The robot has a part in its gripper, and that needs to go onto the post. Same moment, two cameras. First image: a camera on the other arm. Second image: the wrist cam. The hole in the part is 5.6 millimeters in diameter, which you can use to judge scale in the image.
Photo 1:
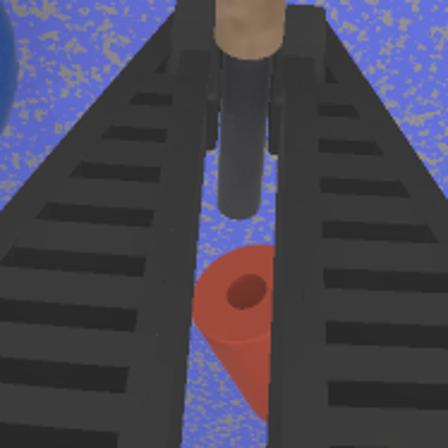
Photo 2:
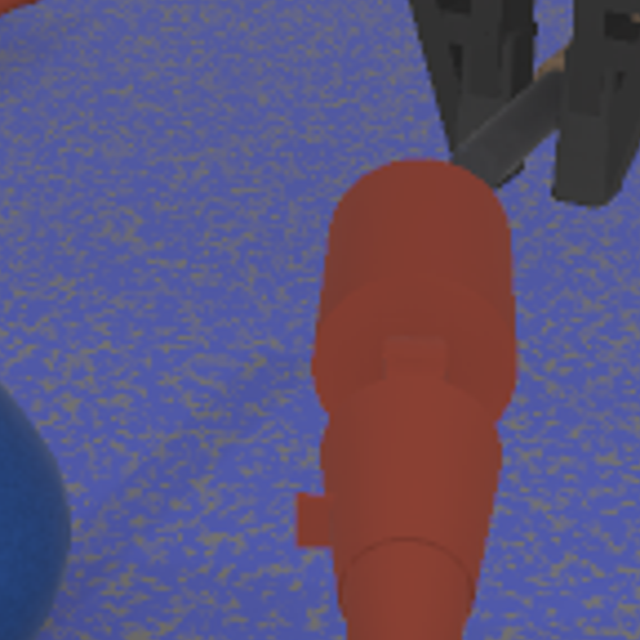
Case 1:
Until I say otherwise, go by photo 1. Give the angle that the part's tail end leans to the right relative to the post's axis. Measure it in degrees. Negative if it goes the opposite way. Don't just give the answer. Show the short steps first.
Leading end at (246, 291)
10 mm back along its center line: (269, 331)
If it were straight, that would be at (243, 333)
The difference has a component of 25.9 px to the right
At about 7.28 px/mm, that's 25.9 / 7.28 = 3.6 mm
Its tail end leans asin(3.6 / 10) = 21° that way, so its leading end points to the left
Final answer: 21
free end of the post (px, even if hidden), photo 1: (238, 206)
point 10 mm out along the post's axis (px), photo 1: (235, 257)
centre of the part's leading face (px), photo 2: (419, 241)
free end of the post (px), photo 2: (472, 171)
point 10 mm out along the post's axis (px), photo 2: (432, 207)
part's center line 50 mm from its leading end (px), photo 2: (407, 551)
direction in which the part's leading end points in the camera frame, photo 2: [-0.01, -0.64, 0.77]
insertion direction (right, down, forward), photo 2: [0.35, -0.58, 0.74]
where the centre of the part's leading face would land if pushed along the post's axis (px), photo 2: (489, 176)
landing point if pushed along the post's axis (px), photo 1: (253, 206)
